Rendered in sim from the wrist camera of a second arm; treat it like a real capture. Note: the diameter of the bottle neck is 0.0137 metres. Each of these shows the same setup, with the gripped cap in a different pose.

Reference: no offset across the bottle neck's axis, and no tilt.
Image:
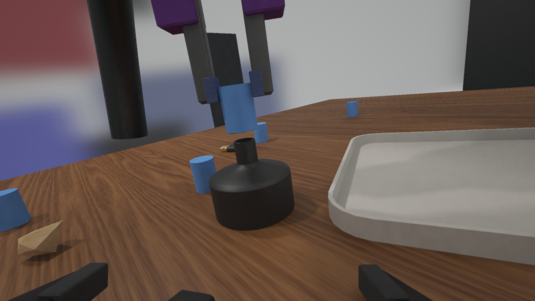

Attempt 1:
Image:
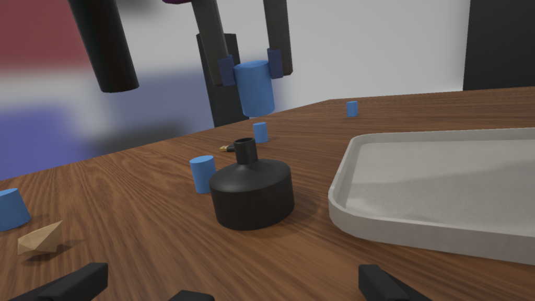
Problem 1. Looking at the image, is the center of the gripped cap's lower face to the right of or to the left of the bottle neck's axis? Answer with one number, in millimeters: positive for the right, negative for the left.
+12.0
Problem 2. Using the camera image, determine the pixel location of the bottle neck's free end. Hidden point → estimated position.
x=244, y=140
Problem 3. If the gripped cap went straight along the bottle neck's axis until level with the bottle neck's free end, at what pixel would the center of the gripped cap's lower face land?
x=263, y=137
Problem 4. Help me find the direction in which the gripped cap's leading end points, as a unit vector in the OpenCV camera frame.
[0.15, 0.85, 0.51]

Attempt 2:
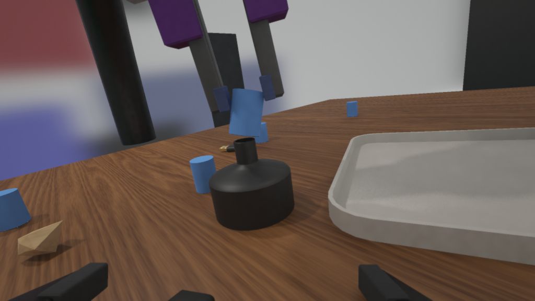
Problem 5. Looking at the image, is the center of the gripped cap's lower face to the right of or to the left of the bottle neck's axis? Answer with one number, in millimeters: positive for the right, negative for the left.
+0.8
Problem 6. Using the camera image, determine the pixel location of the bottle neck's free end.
x=244, y=140
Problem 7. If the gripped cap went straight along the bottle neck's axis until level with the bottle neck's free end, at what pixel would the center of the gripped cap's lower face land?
x=245, y=139
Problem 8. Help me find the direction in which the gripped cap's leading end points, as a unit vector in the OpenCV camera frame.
[-0.11, 0.98, 0.14]

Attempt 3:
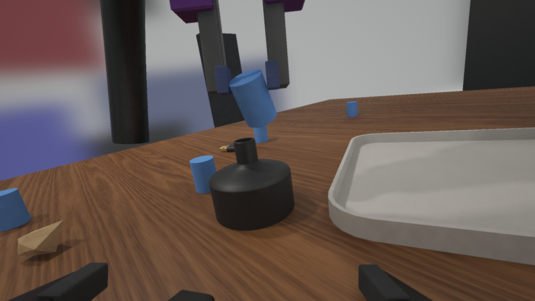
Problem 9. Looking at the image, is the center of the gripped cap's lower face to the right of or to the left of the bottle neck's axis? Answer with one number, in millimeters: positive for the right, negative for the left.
+12.9
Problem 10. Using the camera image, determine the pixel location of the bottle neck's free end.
x=244, y=140
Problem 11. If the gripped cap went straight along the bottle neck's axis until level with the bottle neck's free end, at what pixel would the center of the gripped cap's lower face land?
x=264, y=137
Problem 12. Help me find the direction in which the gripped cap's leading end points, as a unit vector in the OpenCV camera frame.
[0.33, 0.75, 0.58]

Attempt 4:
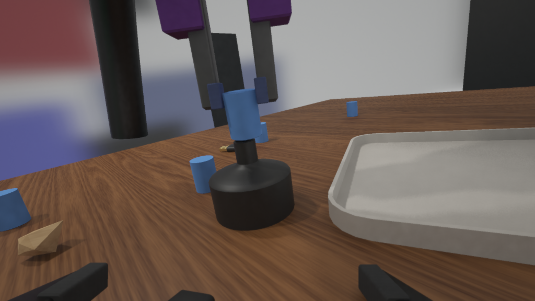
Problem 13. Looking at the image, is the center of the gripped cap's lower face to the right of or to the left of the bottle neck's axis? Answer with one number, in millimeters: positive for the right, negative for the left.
+2.0
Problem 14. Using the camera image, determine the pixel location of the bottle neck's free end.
x=244, y=140
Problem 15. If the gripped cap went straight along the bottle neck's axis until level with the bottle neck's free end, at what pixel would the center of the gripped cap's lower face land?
x=247, y=139
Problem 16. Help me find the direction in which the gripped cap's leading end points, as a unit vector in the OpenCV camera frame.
[0.14, 0.93, 0.35]
